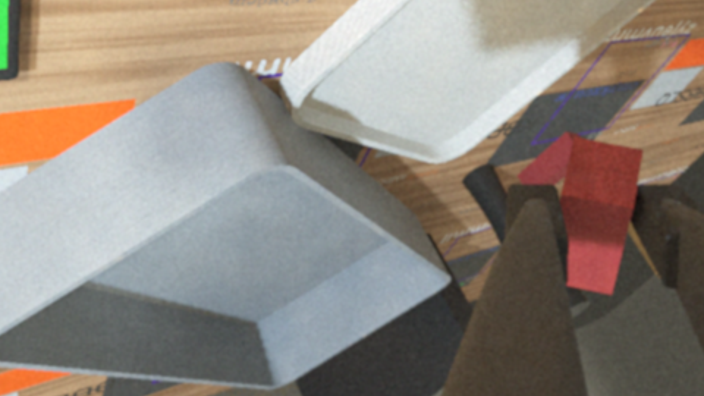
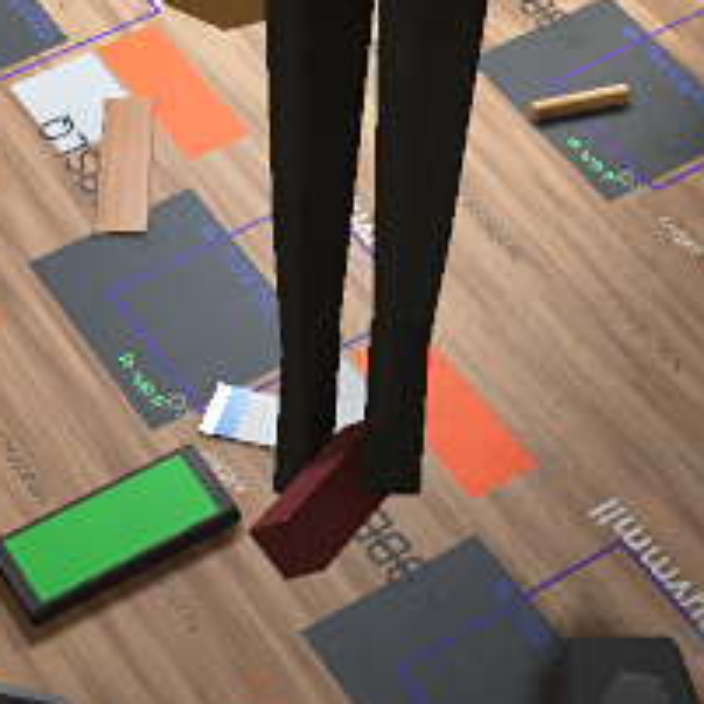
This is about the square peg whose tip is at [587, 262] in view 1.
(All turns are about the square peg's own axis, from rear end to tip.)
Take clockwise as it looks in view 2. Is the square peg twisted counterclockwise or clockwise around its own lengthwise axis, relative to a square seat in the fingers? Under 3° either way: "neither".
Counterclockwise
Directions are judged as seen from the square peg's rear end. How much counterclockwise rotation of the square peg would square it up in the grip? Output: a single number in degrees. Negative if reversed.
12.9
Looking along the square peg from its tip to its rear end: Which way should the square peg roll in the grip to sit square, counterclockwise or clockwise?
Clockwise
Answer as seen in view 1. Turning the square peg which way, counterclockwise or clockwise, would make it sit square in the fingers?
Counterclockwise
